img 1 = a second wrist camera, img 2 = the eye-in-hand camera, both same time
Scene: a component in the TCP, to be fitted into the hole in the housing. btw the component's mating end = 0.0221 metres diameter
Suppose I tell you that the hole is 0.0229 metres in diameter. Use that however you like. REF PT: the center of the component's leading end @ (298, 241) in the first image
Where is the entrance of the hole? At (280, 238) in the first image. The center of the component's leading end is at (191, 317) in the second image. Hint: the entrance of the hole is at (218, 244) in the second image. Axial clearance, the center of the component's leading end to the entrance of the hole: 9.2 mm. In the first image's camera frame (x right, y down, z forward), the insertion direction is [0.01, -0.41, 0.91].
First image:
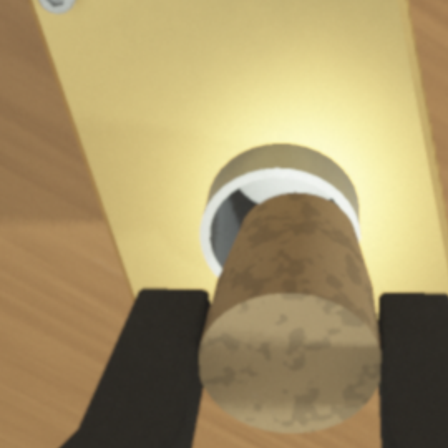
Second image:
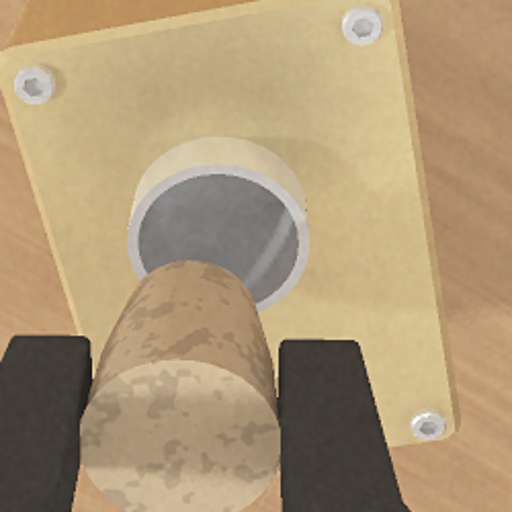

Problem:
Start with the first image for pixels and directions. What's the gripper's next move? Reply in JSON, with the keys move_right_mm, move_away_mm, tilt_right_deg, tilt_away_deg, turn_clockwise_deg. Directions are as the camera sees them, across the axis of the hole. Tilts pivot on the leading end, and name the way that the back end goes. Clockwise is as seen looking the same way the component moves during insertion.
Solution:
{"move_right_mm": -2.8, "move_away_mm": 6.1, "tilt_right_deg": -1, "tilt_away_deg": -2, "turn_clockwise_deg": 0}

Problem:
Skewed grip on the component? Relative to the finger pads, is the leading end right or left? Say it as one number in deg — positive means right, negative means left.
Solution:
0

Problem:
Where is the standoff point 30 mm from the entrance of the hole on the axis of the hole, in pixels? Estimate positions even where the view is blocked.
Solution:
(266, 366)

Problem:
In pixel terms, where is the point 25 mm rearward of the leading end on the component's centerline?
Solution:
(290, 360)

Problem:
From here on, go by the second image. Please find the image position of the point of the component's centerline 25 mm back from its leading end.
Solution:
(180, 438)

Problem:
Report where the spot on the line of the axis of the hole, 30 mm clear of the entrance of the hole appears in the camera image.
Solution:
(212, 382)

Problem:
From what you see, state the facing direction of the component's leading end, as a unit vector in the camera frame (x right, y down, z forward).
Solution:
[0.02, -0.37, 0.93]

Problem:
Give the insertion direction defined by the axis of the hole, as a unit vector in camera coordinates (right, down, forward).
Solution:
[0.01, -0.41, 0.91]

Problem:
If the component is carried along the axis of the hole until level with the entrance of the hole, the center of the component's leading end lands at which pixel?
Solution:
(194, 278)

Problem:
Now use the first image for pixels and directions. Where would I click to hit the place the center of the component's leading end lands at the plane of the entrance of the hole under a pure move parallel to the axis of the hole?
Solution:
(300, 208)

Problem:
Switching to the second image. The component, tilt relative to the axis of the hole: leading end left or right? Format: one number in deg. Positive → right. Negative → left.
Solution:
+1
